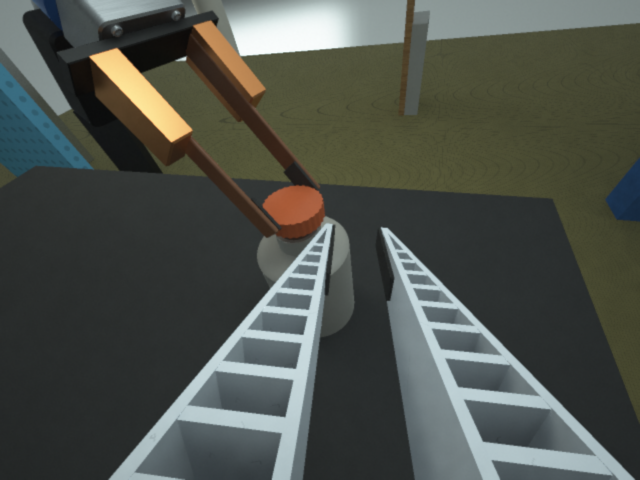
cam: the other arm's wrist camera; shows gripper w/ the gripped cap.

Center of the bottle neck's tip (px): [296, 225]
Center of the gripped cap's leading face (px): [295, 216]
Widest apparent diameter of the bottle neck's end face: 45 px
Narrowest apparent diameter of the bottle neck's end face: 31 px
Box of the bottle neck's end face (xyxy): [274, 210, 319, 242]
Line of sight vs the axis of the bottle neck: 47°
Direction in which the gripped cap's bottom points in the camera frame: [0.12, 0.69, 0.72]
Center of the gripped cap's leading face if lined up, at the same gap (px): [294, 216]
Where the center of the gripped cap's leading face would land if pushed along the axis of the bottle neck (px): [298, 226]
